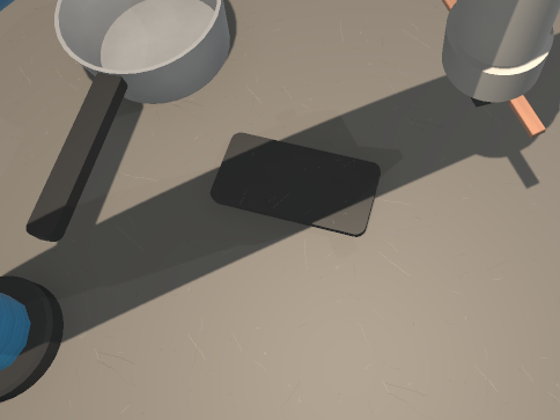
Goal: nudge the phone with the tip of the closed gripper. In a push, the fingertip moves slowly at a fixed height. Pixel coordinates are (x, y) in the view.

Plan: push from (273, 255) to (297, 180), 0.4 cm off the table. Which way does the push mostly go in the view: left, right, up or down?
up

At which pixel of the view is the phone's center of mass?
(296, 182)

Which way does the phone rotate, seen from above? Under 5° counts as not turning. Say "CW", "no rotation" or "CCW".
no rotation
